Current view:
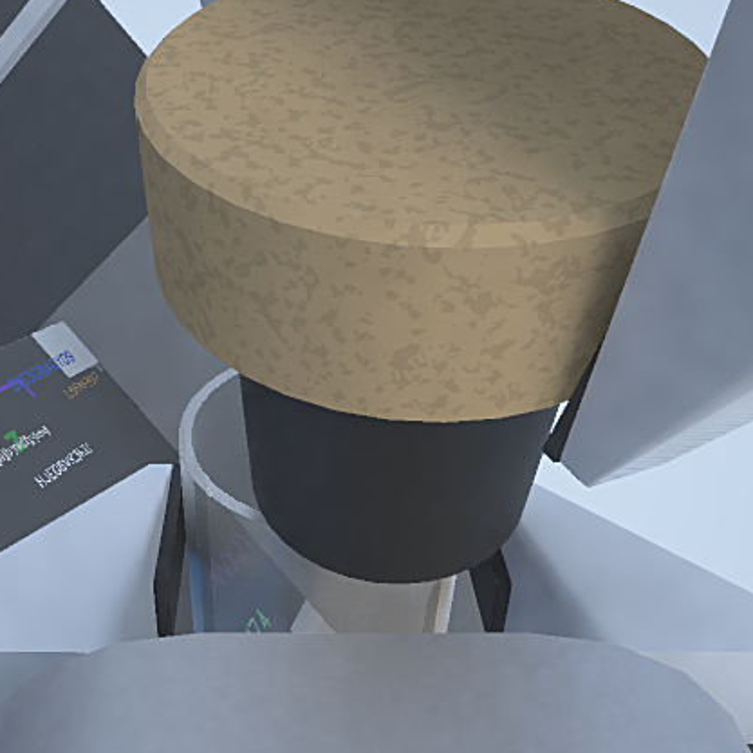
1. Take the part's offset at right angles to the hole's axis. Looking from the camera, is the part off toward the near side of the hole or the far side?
Near side
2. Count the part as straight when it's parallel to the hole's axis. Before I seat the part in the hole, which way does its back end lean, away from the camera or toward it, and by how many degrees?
Toward the camera, by 7 degrees.
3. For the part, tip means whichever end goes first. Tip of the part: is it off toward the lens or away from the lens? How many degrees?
Away from the lens, 7°
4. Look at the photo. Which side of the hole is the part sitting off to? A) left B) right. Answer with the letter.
B
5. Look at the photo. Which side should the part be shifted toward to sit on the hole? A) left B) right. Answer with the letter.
A
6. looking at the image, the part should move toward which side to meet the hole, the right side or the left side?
the left side
